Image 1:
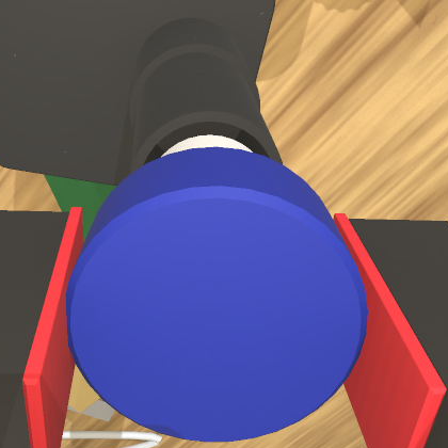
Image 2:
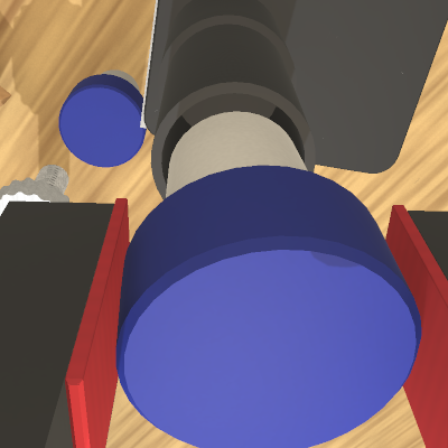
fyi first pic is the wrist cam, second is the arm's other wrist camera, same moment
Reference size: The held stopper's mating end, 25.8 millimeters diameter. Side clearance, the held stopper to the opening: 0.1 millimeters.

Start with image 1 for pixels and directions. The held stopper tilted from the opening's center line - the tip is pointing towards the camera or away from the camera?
Away

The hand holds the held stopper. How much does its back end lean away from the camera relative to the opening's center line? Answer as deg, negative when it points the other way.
-6

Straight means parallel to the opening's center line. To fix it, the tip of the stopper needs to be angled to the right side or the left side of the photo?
It needs to be angled to the left side.

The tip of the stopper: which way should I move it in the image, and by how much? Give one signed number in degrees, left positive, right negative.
3°
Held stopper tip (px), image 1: (208, 195)
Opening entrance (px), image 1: (206, 186)
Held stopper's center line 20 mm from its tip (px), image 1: (209, 240)
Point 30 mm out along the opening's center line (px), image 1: (220, 271)
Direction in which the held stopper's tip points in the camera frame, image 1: [0.07, -0.44, 0.89]
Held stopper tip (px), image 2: (233, 172)
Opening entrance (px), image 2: (233, 163)
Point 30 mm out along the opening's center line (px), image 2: (239, 249)
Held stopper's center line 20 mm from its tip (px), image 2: (245, 237)
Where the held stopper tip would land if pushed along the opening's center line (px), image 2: (233, 163)
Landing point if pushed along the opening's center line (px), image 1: (206, 186)
